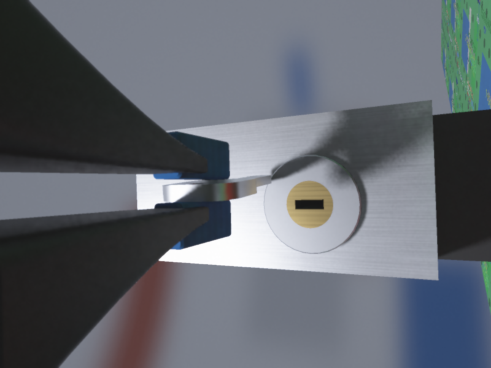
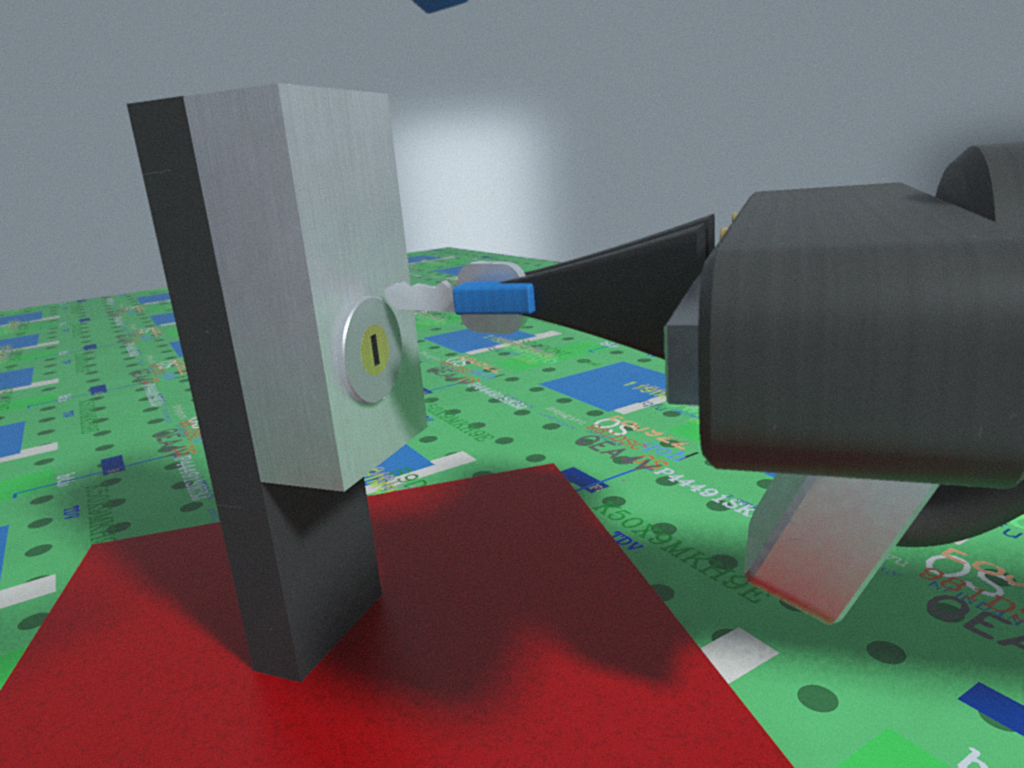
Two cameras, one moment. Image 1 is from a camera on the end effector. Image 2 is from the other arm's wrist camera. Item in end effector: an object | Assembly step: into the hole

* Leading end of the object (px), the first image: (261, 179)
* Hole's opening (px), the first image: (309, 204)
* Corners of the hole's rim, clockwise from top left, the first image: (294, 199), (323, 199), (324, 209), (295, 209)
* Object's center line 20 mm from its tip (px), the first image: (235, 184)
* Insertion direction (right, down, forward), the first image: [0.43, -0.02, 0.90]
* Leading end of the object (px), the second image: (387, 292)
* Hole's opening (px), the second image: (375, 350)
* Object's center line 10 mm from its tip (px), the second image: (417, 294)
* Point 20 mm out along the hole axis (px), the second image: (438, 351)
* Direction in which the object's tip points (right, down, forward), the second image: [-0.91, -0.09, 0.41]
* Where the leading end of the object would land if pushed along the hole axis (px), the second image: (383, 292)
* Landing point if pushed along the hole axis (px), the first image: (263, 179)
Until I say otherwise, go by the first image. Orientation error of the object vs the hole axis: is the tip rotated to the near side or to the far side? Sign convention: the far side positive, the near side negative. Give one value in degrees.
2
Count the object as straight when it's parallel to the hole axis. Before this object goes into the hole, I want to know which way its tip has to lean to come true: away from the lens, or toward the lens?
Toward the lens
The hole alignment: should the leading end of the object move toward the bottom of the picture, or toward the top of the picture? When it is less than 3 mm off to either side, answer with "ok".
Down
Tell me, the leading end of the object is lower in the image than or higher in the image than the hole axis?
Higher
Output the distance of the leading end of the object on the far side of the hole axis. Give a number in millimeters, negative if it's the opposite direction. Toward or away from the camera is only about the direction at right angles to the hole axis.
14.0
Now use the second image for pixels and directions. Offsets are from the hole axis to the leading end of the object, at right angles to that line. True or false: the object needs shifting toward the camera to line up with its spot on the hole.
True
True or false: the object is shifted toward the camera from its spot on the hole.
False
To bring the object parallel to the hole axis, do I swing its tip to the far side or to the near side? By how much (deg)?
3 degrees to the near side
